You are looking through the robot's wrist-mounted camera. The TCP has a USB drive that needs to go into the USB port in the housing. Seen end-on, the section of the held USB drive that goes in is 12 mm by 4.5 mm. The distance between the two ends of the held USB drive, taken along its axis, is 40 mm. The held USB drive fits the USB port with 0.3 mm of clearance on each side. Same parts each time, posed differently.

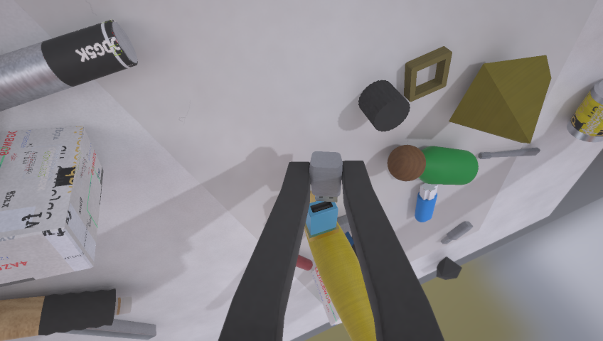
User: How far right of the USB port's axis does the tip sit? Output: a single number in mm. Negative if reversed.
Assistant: 2.5

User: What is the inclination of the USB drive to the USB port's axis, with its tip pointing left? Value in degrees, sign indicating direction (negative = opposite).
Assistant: -1.9

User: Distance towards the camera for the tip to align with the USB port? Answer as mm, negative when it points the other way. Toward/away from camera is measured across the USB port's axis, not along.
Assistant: -0.4

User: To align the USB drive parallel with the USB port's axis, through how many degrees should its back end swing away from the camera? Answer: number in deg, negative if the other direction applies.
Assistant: 10.7

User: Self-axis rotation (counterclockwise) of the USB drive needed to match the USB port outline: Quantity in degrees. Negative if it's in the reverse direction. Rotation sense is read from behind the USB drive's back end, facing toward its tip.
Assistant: 26.4

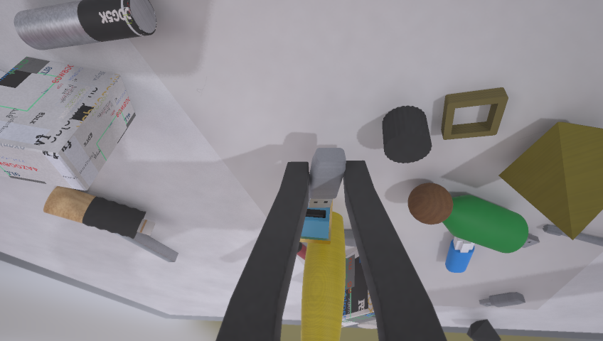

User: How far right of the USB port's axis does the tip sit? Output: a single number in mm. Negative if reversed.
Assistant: 2.3

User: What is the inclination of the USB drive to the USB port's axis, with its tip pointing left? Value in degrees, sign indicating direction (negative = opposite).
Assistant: 7.5

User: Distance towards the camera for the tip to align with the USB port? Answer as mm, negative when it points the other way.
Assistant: 0.8

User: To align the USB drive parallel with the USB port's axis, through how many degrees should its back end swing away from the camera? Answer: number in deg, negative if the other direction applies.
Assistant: -1.5

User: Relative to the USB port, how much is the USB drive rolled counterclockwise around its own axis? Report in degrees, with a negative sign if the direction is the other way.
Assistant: 10.6

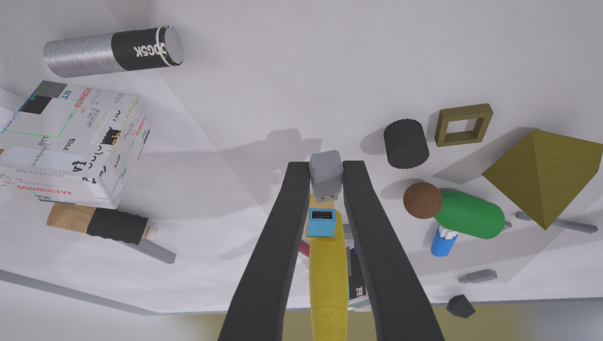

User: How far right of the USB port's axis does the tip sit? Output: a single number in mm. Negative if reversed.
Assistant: 1.2

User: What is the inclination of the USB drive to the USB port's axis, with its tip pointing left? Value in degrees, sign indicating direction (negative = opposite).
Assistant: -3.5

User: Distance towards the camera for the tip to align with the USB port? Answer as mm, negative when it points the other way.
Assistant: -1.1

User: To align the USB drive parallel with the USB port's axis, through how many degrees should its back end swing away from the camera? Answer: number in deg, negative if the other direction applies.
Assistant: 6.2

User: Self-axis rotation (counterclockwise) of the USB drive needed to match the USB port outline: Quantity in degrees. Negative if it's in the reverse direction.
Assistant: -11.2

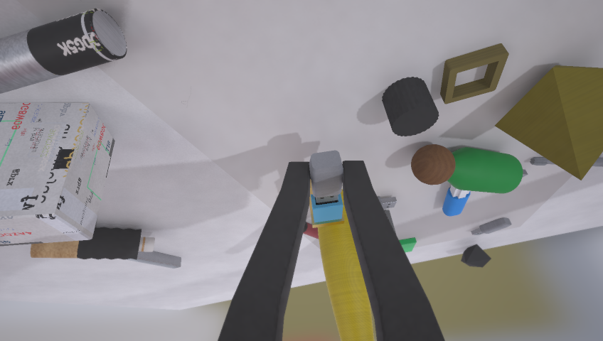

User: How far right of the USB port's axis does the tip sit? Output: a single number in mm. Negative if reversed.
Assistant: 0.0

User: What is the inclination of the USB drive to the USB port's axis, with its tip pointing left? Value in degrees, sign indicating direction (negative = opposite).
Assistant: -0.1

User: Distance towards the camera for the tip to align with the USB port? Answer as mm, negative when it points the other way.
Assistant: 0.0

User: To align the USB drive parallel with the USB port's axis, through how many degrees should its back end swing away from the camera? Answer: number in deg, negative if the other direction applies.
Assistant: 0.0

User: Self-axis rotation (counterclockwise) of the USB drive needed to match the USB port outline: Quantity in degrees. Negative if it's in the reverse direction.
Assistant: 0.0

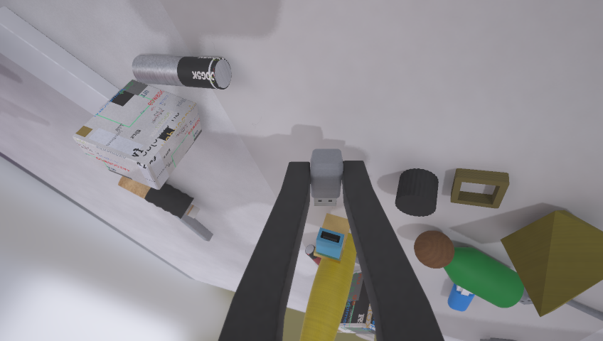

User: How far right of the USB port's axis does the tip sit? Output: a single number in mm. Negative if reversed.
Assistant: -4.7

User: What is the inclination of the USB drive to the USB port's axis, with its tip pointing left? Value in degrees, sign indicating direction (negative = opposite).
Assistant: 0.0

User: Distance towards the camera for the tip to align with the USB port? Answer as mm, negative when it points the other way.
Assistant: 0.3

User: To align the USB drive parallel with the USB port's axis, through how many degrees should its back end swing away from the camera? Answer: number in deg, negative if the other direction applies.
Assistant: 0.0

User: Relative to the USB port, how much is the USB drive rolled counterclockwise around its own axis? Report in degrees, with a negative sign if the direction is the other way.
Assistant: 17.2

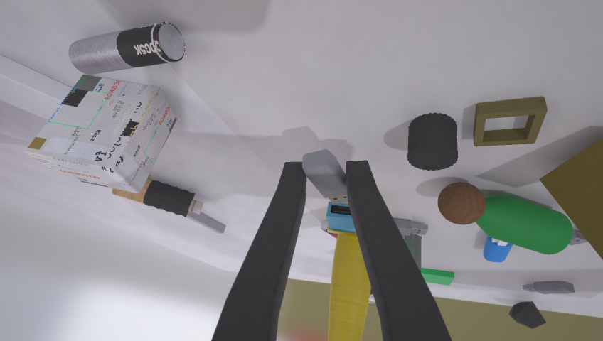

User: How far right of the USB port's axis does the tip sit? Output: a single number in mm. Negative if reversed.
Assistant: 1.9

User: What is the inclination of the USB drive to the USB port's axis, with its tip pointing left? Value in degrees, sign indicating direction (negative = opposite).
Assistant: -13.7

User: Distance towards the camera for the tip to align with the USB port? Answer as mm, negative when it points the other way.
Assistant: -0.3

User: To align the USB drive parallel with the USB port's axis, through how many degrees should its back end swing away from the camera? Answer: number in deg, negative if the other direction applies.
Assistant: -3.7

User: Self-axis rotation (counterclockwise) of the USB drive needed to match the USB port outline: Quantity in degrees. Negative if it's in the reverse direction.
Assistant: -10.0

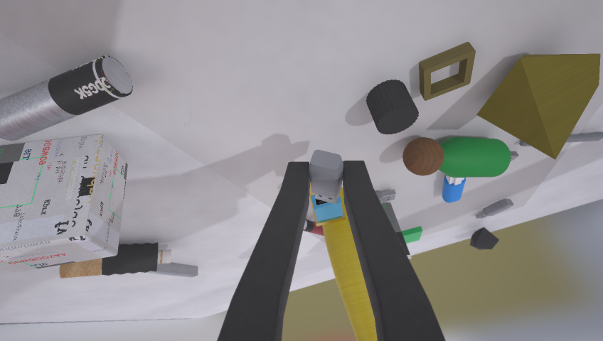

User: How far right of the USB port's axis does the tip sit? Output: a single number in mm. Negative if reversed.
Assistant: 0.4

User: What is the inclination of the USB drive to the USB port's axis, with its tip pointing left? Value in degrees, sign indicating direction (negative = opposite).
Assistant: 3.9

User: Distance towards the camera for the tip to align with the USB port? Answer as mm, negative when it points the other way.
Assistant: -5.3

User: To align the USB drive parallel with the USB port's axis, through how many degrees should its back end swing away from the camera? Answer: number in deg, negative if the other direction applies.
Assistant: 0.0

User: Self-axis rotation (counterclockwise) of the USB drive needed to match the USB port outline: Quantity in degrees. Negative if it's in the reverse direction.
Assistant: 29.7

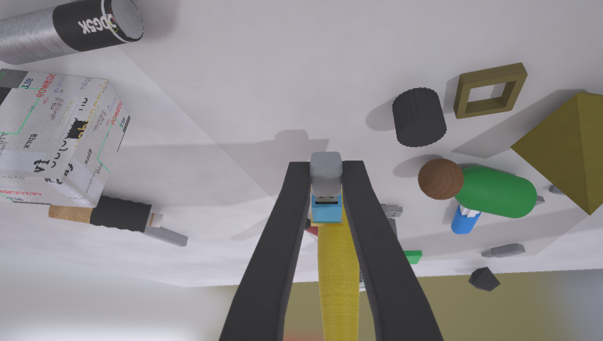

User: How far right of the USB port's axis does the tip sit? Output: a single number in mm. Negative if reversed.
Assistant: 0.0

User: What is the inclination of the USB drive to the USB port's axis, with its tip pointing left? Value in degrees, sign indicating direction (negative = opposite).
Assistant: 0.0

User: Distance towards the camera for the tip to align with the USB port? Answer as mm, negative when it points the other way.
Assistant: 0.0

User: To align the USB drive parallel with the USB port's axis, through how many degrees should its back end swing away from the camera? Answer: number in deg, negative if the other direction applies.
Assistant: 0.0

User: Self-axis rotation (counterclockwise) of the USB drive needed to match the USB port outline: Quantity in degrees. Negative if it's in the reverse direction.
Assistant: 0.0
